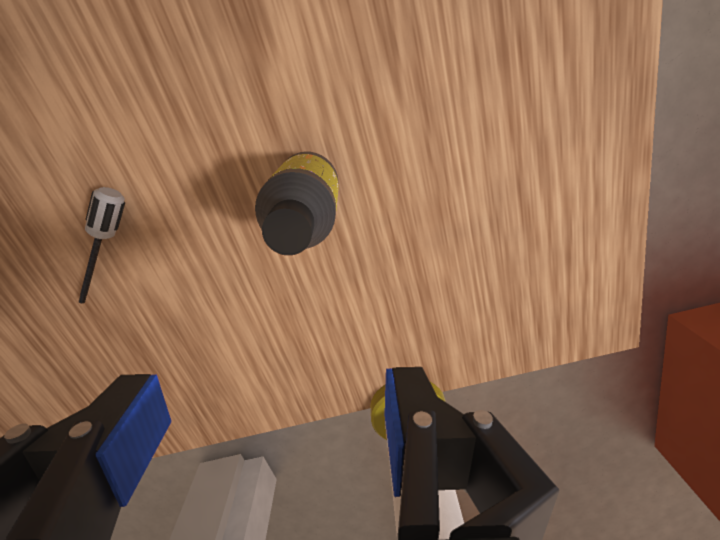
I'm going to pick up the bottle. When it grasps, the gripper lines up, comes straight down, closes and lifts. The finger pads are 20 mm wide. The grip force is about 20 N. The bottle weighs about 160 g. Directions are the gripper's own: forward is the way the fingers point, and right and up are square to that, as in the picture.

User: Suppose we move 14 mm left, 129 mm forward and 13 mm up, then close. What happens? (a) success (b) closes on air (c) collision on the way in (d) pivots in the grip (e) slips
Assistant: a

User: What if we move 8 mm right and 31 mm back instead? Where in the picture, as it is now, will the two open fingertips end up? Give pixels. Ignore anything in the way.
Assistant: (140, 494) and (428, 484)

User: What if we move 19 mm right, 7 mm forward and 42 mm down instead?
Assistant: (251, 465) and (431, 459)

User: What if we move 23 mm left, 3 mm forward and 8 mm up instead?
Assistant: (87, 373) and (310, 367)

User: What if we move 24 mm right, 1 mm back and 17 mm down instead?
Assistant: (250, 438) and (456, 432)

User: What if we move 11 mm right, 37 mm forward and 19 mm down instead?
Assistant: (239, 365) and (401, 361)

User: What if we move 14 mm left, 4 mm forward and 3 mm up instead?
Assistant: (122, 383) and (339, 378)

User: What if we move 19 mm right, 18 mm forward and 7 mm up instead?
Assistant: (238, 341) and (434, 336)

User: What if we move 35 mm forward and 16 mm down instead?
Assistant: (211, 365) and (376, 361)
